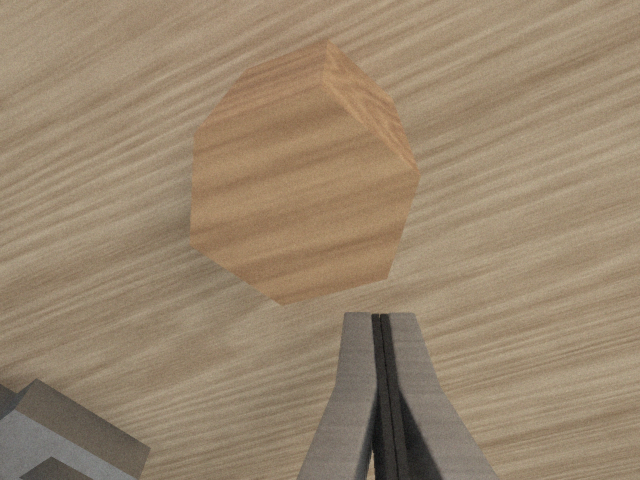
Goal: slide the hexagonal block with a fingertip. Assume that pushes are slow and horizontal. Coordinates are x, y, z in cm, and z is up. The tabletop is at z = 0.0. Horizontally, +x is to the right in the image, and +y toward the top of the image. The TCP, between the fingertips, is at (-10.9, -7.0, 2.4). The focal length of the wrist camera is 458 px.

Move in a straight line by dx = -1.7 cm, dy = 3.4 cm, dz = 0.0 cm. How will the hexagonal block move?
It slides, and turns clockwise by about 20° (seen from above).
